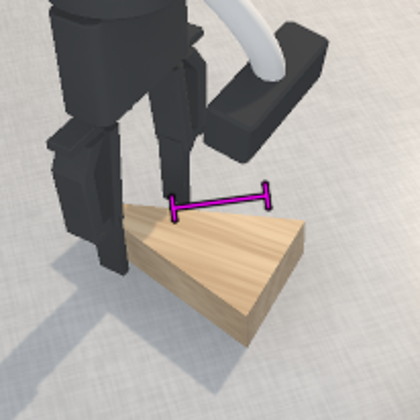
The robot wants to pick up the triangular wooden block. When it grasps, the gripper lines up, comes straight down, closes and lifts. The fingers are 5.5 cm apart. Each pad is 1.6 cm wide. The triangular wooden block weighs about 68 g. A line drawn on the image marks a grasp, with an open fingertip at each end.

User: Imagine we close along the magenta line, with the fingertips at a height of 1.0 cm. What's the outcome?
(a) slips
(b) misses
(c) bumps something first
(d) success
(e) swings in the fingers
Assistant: b
